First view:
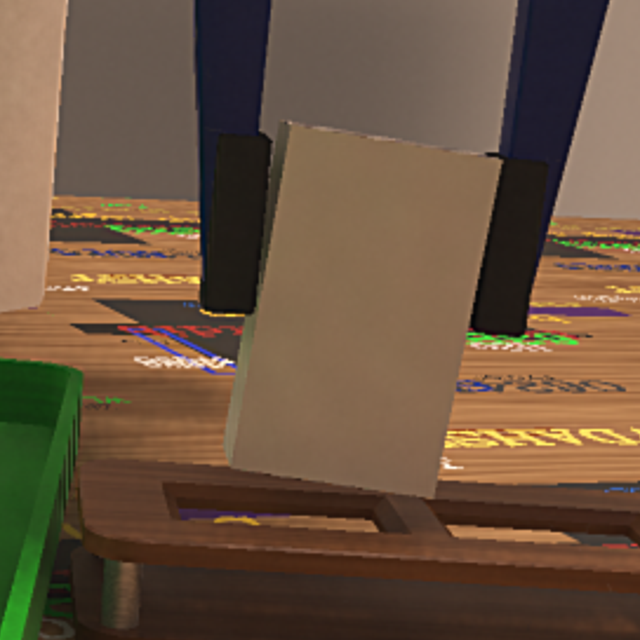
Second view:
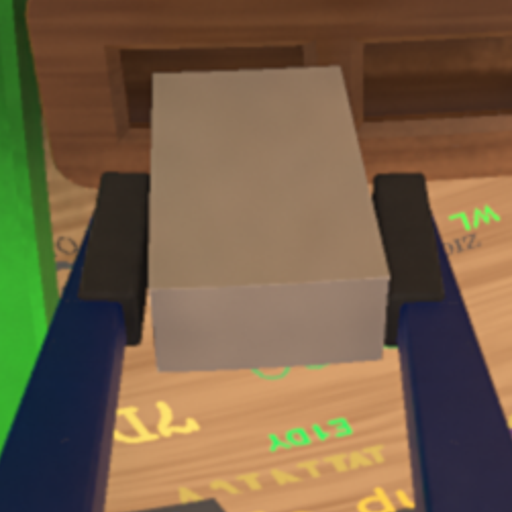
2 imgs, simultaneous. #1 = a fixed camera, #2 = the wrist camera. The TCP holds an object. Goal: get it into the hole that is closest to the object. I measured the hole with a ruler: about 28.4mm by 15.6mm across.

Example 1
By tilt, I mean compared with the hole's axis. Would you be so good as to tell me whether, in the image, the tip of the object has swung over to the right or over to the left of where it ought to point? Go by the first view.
It has swung 4° over to the left.
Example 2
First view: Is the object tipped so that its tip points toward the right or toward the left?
Its tip points toward the left.
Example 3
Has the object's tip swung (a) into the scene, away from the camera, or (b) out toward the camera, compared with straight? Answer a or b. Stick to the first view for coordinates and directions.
b
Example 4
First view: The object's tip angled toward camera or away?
toward
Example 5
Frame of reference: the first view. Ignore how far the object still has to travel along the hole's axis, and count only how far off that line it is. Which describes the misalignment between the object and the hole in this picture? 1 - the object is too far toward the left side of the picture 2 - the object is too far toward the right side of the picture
2
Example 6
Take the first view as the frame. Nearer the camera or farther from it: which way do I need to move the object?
Nearer the camera.
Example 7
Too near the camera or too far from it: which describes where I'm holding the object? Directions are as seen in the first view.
Too far from it.
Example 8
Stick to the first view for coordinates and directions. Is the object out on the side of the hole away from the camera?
Yes
